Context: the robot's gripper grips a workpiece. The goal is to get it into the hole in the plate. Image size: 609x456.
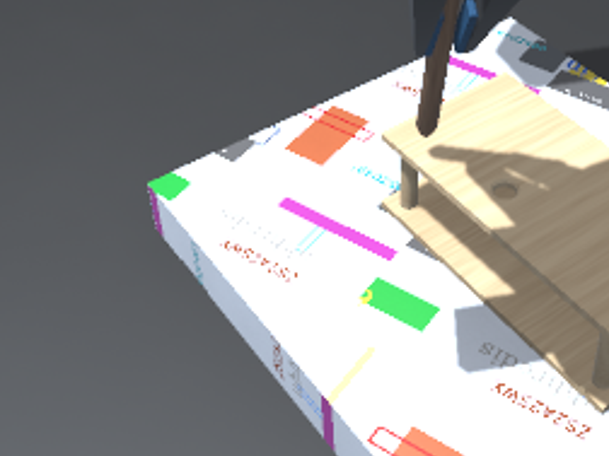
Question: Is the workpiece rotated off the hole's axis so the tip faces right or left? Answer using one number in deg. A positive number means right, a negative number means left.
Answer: -6
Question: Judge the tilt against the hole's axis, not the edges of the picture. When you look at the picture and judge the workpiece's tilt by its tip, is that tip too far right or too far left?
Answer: The tip is too far left.
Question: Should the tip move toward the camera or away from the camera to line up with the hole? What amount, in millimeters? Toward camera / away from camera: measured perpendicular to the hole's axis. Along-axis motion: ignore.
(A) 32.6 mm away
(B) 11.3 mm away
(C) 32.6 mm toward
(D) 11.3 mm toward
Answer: D
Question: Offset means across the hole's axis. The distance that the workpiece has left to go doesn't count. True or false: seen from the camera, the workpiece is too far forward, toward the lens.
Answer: False
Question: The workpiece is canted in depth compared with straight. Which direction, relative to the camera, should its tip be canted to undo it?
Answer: Toward the camera
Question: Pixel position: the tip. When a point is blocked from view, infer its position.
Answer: (425, 132)
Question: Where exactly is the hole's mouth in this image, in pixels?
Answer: (505, 189)
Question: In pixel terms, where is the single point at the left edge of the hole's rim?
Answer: (492, 188)
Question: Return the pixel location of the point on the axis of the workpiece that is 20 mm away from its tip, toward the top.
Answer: (434, 79)
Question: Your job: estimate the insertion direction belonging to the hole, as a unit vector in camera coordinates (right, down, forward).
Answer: [-0.01, 0.80, 0.61]
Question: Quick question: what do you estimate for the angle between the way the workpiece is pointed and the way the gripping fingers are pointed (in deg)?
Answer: 15
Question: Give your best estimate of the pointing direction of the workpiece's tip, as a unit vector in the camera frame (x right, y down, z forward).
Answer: [-0.09, 0.67, 0.74]
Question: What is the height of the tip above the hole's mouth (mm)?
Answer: 7.1
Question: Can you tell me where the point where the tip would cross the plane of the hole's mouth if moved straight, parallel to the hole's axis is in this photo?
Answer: (424, 153)
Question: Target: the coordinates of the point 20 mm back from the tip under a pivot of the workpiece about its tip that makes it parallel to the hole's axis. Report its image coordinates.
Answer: (427, 68)
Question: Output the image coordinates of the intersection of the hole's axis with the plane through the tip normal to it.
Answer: (507, 167)
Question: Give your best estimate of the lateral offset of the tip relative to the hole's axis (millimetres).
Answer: 23.5
